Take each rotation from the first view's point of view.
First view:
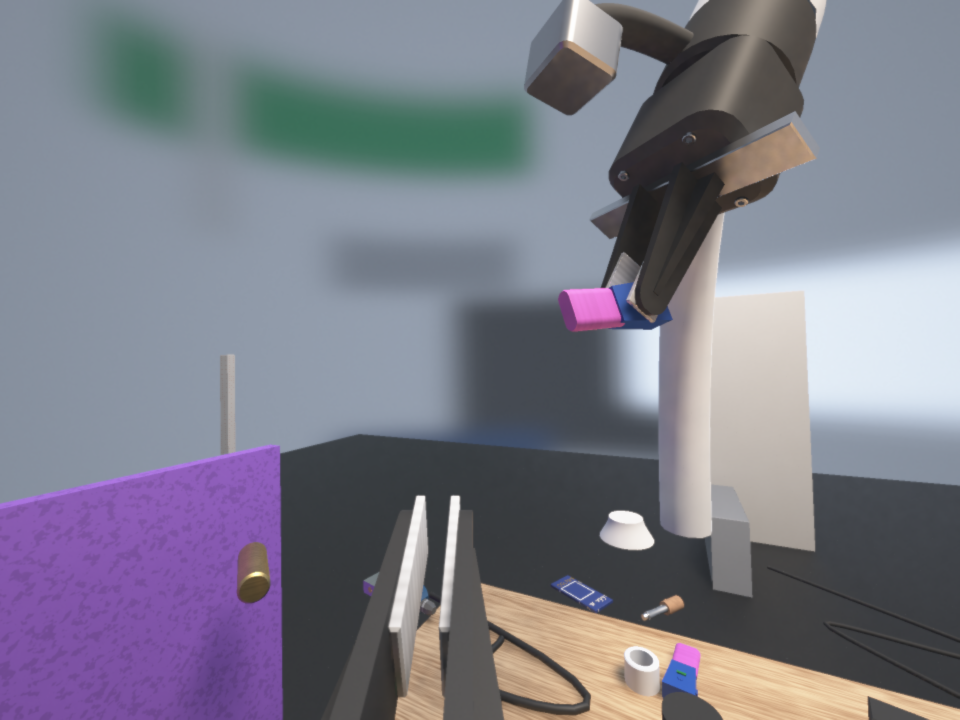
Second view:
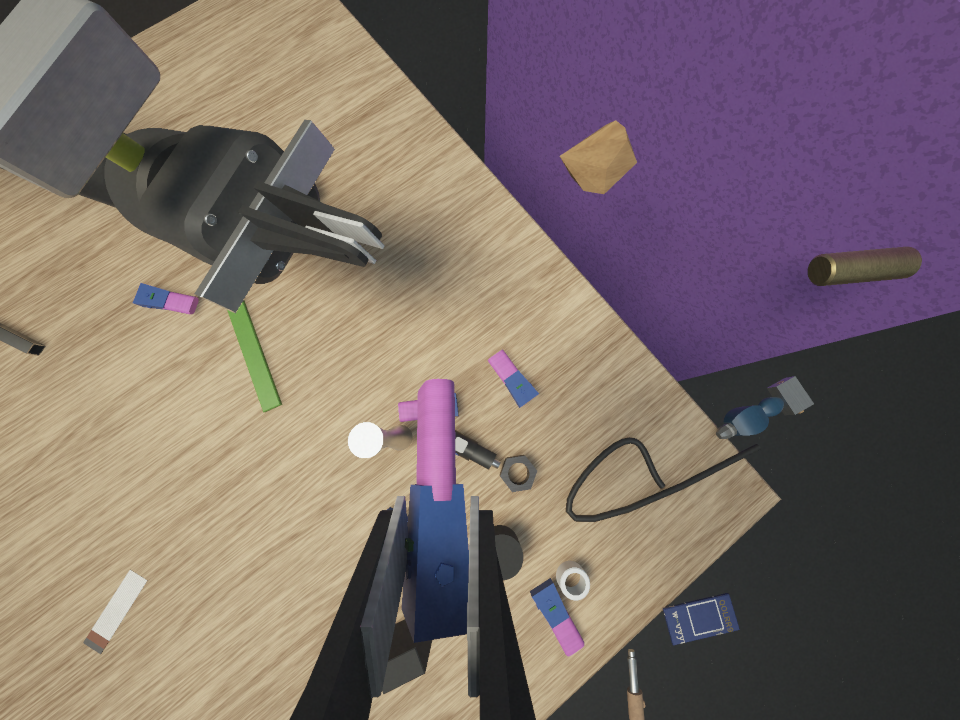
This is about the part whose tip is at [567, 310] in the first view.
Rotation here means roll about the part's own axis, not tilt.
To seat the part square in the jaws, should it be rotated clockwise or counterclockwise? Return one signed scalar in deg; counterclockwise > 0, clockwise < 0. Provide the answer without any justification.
-17
